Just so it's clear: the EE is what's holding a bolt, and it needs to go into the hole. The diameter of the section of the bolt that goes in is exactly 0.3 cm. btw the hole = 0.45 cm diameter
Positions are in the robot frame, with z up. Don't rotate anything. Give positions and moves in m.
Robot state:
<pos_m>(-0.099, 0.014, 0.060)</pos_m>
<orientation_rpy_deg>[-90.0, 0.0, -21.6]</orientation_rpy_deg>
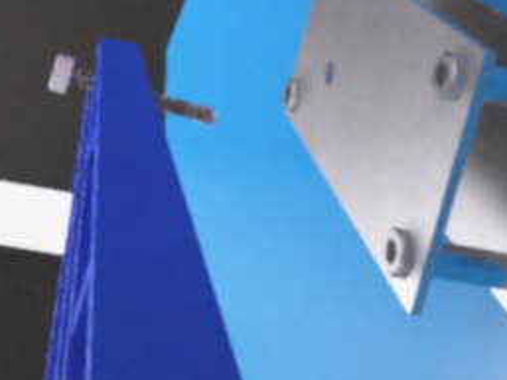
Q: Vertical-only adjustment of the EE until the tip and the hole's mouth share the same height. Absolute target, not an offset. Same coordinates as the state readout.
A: (-0.099, 0.014, 0.035)
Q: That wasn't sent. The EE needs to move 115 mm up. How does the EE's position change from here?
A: (0.000, 0.000, 0.115)
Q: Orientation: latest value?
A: [-90.0, 0.0, -21.6]
